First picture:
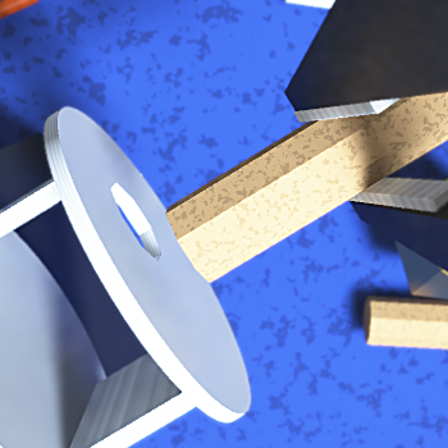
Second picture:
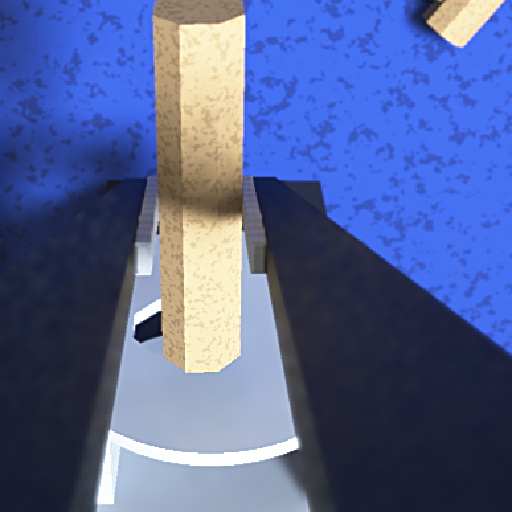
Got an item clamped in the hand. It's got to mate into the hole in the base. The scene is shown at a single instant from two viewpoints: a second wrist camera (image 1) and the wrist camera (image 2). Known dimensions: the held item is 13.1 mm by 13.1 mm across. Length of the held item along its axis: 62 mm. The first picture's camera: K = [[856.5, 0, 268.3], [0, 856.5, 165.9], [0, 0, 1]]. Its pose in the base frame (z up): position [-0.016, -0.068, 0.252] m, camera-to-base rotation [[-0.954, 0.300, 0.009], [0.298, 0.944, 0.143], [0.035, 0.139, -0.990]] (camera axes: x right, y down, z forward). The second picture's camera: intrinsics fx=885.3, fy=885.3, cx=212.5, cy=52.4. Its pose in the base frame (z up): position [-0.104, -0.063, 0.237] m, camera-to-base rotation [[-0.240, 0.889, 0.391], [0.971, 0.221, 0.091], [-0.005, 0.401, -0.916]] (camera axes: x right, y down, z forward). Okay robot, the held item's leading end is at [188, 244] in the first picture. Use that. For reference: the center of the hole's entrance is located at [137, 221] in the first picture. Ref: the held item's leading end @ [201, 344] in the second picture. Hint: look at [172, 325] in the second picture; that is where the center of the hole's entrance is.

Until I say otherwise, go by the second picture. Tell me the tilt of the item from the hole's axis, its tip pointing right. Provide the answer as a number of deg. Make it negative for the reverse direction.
0

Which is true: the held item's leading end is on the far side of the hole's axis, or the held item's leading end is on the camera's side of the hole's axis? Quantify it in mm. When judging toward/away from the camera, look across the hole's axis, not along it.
14.3 mm to the camera's side
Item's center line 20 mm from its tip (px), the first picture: [295, 179]
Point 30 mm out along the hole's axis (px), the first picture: [282, 133]
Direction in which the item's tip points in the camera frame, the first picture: [-0.85, 0.52, 0.04]
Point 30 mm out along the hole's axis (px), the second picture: [169, 192]
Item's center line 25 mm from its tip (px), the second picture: [200, 223]
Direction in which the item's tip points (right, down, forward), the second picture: [0.00, 0.92, 0.40]
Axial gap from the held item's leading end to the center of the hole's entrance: 8.0 mm
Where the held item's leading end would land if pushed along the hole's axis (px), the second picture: [201, 379]
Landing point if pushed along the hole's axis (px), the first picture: [146, 269]
